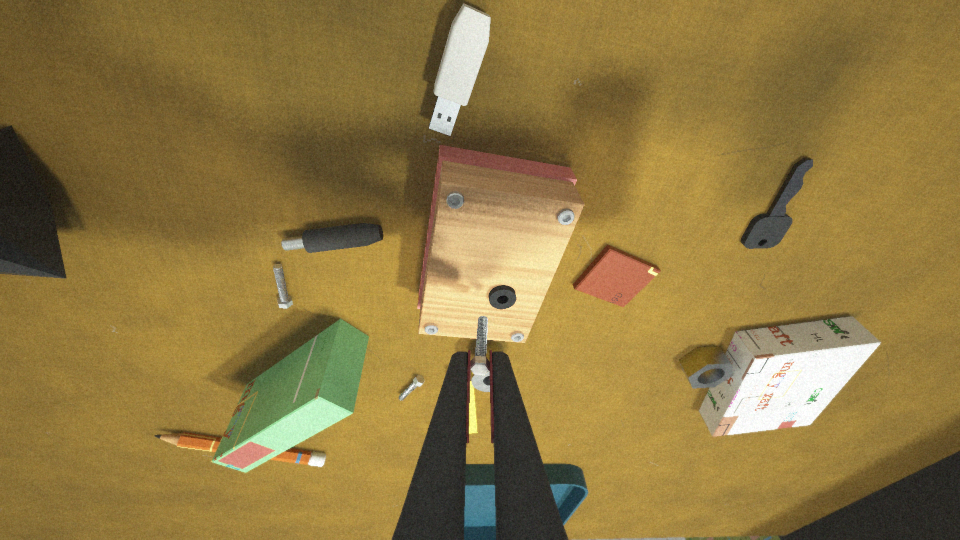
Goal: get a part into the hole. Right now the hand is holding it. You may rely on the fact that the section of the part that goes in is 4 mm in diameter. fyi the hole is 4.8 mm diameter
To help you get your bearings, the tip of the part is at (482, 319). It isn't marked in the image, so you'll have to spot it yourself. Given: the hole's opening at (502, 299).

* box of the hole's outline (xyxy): [497, 295, 508, 303]
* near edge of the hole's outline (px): (502, 295)
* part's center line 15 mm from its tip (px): (481, 347)
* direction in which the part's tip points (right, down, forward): [0.05, -0.59, 0.81]
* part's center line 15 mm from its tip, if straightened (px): (485, 349)

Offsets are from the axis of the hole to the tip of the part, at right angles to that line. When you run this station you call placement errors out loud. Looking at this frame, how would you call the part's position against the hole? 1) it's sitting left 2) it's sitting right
1

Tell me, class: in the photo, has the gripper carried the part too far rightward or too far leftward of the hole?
It has carried it too far leftward.

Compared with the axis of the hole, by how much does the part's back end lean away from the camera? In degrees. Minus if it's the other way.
-5

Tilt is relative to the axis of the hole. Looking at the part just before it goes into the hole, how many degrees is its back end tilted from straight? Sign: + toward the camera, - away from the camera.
+5°

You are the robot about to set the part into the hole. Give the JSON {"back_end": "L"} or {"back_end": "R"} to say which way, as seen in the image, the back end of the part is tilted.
{"back_end": "L"}

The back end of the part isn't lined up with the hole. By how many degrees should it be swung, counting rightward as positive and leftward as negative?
+6°

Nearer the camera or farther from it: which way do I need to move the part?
Farther from it.

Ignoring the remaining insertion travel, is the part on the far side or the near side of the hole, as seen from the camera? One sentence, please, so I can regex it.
It is on the near side.
